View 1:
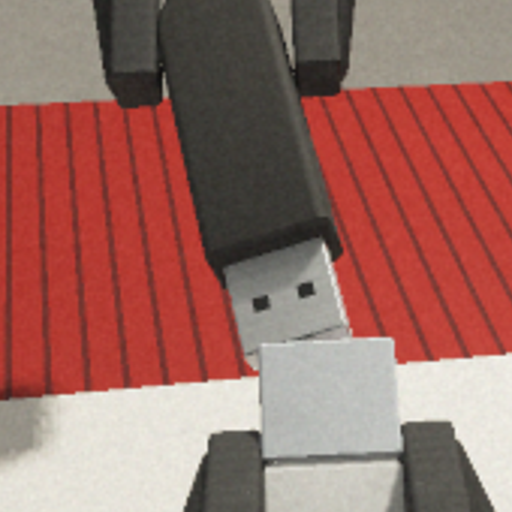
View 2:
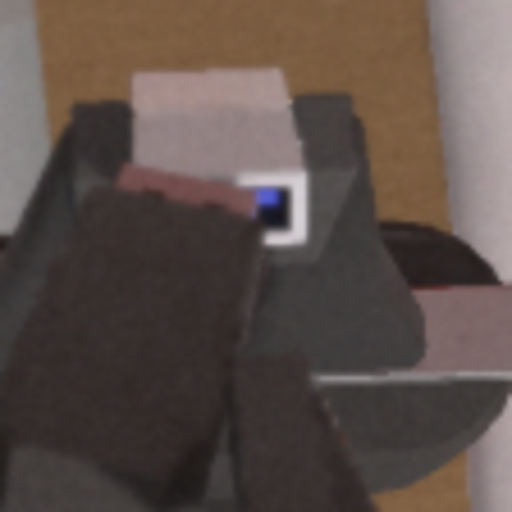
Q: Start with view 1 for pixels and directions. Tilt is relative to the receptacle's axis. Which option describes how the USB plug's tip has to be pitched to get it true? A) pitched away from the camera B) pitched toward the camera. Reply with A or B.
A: A

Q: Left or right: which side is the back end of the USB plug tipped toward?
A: Left

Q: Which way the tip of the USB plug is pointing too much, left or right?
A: It points too much to the right.

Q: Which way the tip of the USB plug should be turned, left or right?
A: It should be turned to the left.

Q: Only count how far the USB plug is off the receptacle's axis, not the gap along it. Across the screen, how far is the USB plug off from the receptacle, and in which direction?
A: 3 mm to the left

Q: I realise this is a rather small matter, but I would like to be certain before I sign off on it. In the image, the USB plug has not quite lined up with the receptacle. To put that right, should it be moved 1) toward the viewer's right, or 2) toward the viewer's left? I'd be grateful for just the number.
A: 1

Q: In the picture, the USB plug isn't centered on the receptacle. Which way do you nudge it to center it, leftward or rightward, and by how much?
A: Rightward, 3 mm

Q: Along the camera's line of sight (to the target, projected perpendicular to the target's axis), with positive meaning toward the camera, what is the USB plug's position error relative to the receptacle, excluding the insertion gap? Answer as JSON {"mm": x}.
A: {"mm": -2}
